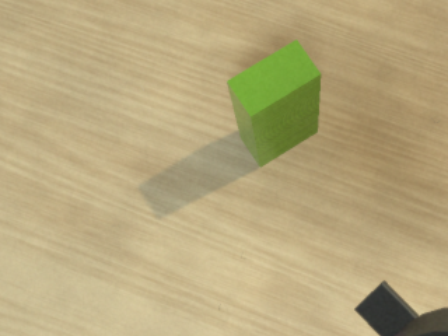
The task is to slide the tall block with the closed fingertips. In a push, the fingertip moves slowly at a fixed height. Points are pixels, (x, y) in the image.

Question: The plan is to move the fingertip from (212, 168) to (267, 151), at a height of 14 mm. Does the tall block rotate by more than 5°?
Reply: Yes
